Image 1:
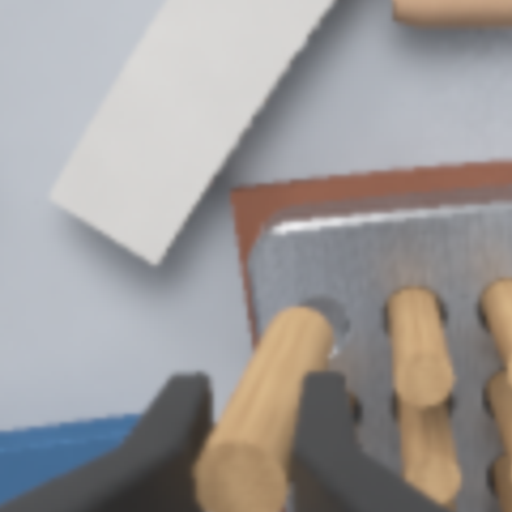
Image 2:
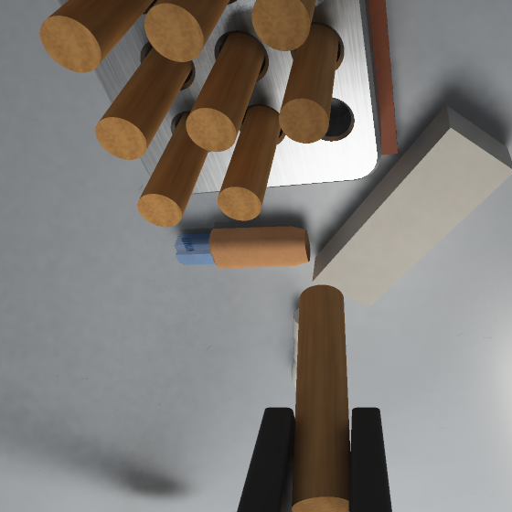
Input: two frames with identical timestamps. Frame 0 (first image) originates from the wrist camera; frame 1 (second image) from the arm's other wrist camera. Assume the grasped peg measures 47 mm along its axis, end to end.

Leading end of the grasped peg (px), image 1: (299, 339)
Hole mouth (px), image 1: (319, 326)
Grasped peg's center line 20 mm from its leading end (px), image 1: (278, 389)
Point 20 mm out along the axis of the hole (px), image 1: (314, 359)
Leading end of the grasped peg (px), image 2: (321, 299)
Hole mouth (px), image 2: (330, 120)
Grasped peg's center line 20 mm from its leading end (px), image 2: (321, 372)
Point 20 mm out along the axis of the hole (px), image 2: (325, 160)
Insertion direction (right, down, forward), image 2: [0.00, -0.73, 0.68]
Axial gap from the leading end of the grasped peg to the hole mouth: 54 mm
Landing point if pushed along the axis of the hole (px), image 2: (334, 166)
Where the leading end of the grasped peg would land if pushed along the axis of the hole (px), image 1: (317, 253)
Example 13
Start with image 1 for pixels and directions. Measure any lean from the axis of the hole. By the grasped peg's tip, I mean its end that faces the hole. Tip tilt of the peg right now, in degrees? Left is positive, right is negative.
-4°
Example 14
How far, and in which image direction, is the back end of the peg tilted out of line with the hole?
4° to the left
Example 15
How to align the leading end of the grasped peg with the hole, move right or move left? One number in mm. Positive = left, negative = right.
-3
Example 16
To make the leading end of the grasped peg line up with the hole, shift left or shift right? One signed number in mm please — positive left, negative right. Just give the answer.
-3
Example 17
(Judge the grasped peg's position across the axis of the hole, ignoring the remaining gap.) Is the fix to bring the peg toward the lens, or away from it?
Away from the lens, 15 mm.
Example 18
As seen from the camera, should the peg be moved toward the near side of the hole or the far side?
far
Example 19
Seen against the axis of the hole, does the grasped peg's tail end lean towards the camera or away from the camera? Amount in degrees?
1° away
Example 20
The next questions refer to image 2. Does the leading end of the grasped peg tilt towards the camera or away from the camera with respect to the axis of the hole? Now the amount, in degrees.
1° away
